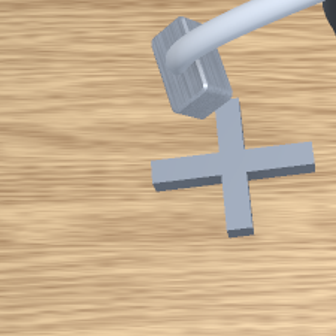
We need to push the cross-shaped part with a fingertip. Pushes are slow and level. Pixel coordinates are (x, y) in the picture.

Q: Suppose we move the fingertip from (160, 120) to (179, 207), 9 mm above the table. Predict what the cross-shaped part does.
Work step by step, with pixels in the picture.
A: In the picture, it goes mostly down.
The center of mass is at (233, 166).
The push's line passes left of the center of mass.
Pushing down, left of the center of mass, turns it counterclockwise.
Answer: It slides, and turns counterclockwise by about 35° (seen from above).
